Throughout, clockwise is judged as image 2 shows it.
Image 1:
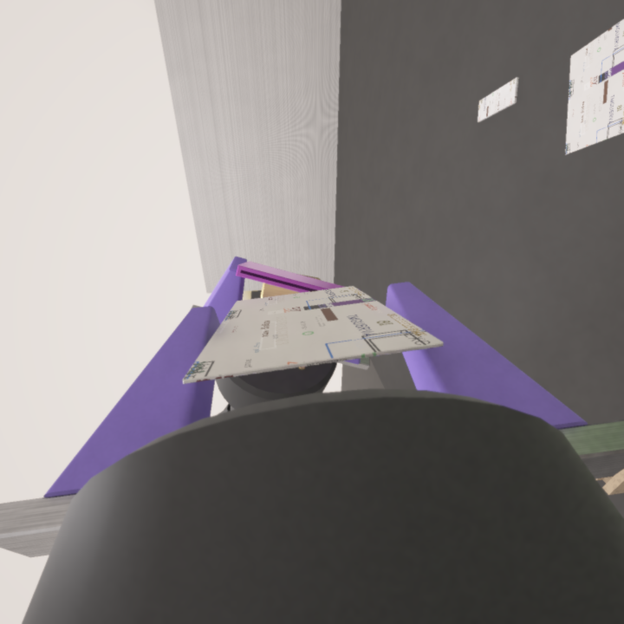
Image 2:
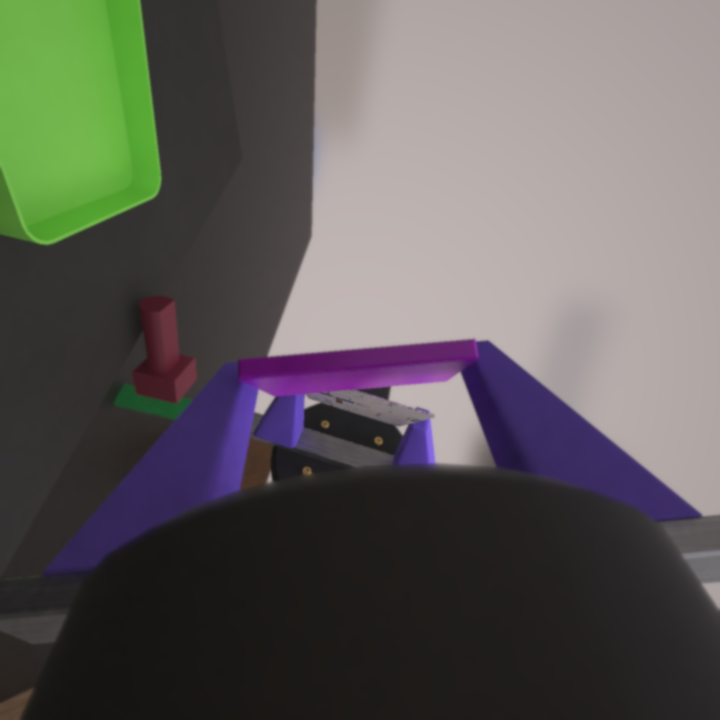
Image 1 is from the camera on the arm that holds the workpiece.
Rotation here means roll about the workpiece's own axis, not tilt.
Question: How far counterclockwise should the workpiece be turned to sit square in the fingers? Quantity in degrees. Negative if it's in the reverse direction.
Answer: 0.0
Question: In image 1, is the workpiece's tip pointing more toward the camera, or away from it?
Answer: Away
